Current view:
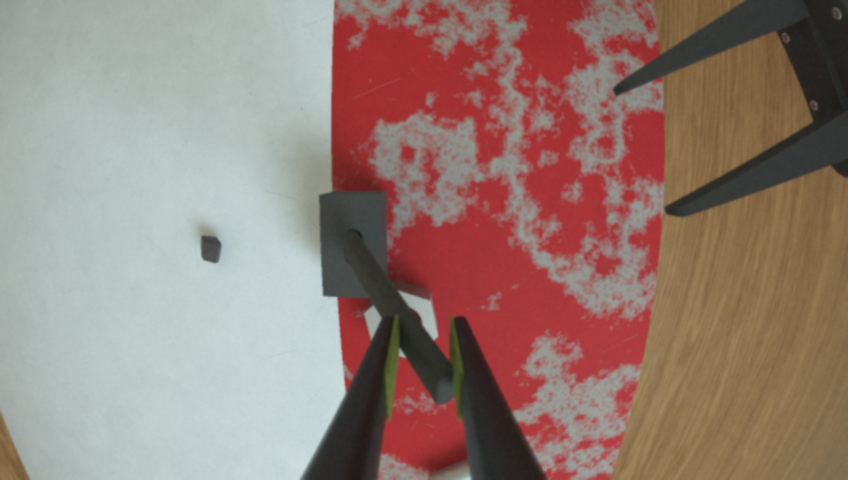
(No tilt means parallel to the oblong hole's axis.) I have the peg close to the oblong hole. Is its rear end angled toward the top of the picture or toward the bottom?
Bottom

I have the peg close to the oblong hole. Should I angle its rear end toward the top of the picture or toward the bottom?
Top

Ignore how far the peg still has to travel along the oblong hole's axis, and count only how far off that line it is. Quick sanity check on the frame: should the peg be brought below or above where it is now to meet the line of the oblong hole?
Below

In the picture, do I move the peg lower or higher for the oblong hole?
Move it lower in the picture.

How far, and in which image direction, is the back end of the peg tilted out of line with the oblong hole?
27° to the right

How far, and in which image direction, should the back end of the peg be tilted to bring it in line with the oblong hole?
27° to the left
